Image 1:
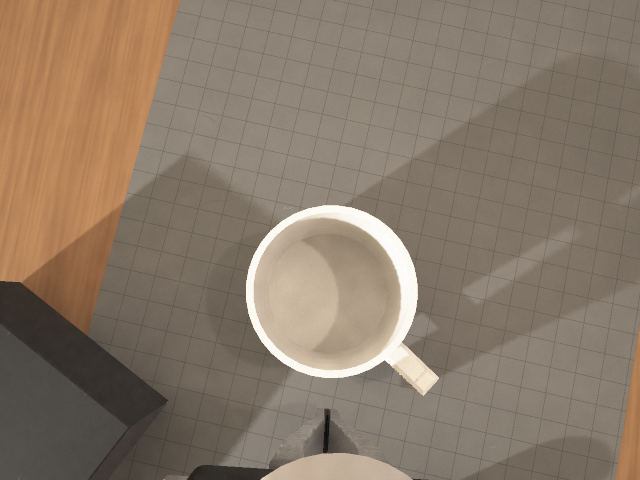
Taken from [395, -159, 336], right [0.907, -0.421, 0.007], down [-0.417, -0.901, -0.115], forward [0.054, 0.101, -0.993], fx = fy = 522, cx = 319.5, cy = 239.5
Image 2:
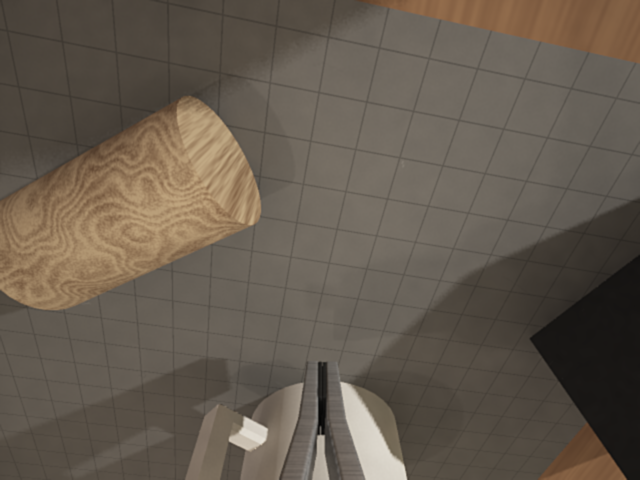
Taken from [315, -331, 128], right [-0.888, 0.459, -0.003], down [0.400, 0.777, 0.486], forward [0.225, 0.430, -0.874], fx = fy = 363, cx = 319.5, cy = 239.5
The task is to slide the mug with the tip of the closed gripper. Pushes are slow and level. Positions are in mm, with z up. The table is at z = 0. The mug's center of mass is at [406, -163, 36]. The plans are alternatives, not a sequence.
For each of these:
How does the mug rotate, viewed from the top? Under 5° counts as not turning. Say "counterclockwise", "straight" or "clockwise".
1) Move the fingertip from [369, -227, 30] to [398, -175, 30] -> straight
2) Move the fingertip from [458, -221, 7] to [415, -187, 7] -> clockwise
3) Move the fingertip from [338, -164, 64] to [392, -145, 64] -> clockwise
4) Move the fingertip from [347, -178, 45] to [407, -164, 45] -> straight
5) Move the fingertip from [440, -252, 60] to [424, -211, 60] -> straight
